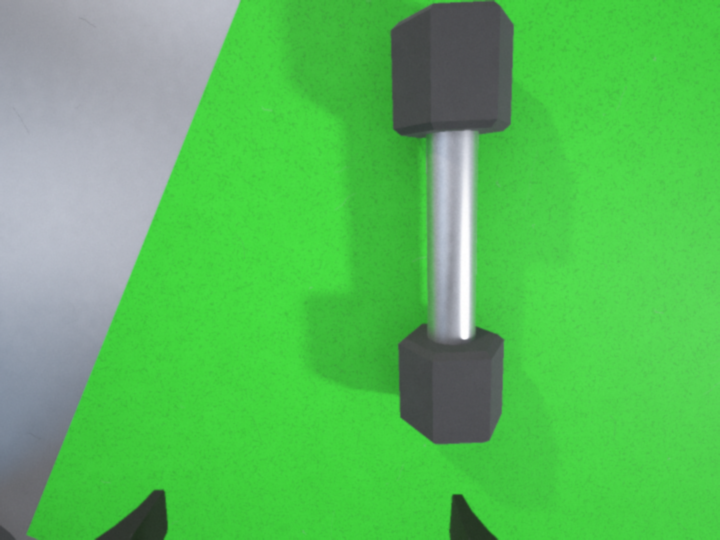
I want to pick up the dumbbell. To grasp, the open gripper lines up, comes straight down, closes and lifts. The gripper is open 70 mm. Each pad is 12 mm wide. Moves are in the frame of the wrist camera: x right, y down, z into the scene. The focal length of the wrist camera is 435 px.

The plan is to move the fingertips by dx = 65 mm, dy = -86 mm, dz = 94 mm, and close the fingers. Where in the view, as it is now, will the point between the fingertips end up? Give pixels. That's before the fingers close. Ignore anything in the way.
[473, 212]

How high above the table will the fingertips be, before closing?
33 mm

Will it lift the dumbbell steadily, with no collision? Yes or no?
No
